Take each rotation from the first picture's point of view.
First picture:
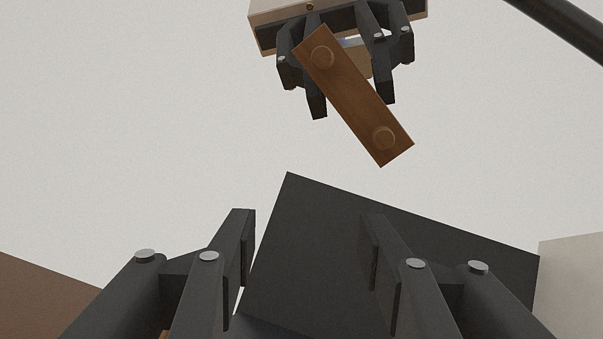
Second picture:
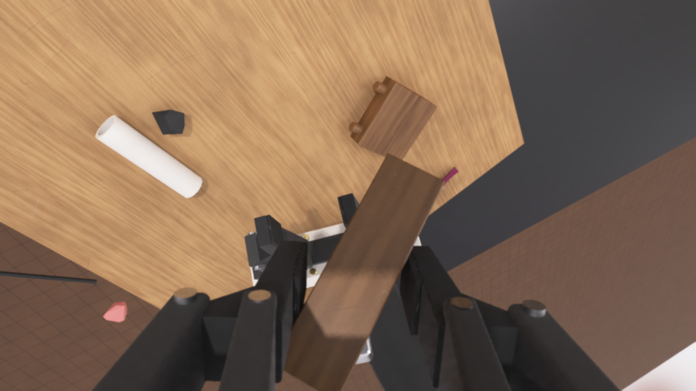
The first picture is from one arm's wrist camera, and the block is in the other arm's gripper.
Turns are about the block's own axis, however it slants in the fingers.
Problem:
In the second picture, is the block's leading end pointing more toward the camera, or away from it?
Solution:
Away

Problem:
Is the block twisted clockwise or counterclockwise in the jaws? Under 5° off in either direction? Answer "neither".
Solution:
Counterclockwise
